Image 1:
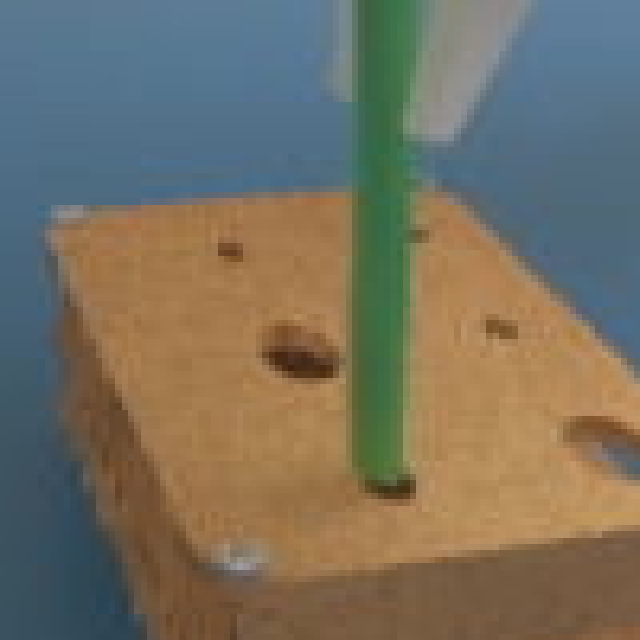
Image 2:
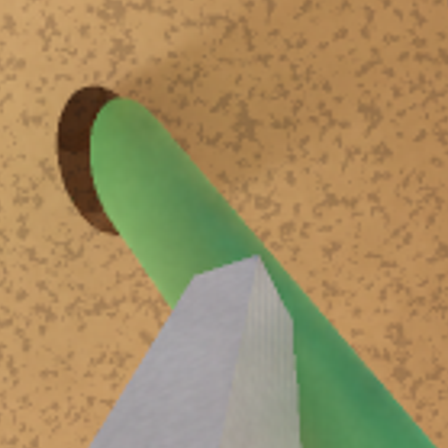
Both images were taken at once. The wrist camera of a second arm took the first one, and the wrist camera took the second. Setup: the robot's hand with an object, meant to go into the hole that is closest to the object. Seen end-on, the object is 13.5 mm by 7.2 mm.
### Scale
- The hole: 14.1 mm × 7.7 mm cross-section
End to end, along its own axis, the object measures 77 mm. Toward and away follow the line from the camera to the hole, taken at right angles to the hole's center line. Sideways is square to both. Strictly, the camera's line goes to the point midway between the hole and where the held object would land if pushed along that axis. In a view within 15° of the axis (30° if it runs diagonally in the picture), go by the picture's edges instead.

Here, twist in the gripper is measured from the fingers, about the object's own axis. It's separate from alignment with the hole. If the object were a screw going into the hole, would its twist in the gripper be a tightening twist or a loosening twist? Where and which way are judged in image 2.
It would be a tightening twist of 11 degrees.
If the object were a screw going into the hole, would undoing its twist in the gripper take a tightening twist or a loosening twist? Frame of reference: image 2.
It would take a loosening twist of 11 degrees.
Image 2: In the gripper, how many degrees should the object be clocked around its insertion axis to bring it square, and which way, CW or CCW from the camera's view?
11° CCW
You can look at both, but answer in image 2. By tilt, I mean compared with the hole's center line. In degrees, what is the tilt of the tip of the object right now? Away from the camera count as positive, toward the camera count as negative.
+5°
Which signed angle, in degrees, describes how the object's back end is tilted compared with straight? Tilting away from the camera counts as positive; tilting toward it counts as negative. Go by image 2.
-5°
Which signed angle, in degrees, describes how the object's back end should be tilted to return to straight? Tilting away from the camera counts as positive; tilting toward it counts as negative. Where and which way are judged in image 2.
+5°
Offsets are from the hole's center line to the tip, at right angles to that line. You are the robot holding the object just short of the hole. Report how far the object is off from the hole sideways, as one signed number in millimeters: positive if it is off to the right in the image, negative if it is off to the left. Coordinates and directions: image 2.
+1.8 mm
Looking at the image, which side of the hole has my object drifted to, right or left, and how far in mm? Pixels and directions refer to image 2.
Right, 1.8 mm
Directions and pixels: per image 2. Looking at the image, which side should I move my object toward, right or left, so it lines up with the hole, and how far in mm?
Left, 1.8 mm
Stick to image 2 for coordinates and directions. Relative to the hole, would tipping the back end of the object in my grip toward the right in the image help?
No
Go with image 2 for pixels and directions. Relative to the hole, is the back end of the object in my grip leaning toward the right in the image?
Yes
